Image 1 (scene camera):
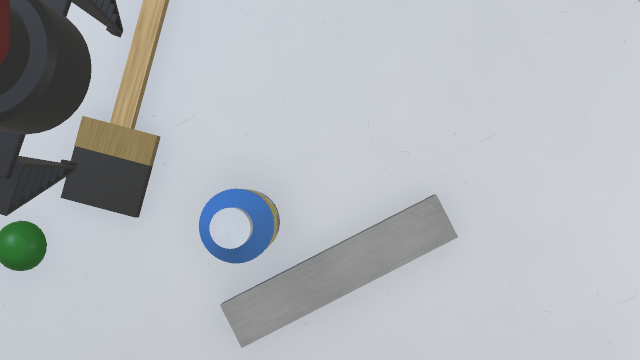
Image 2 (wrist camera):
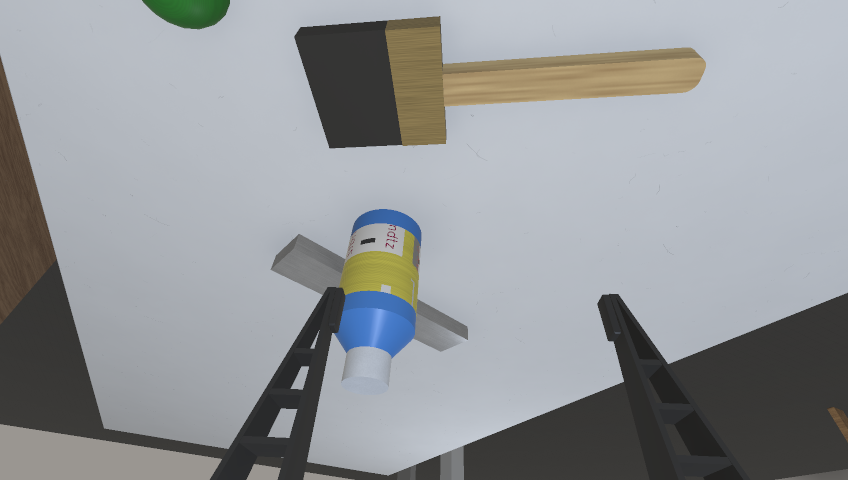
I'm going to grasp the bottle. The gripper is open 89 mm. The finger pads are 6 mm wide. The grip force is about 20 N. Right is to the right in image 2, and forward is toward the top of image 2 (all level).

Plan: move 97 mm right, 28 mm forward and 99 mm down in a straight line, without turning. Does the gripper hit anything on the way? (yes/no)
no
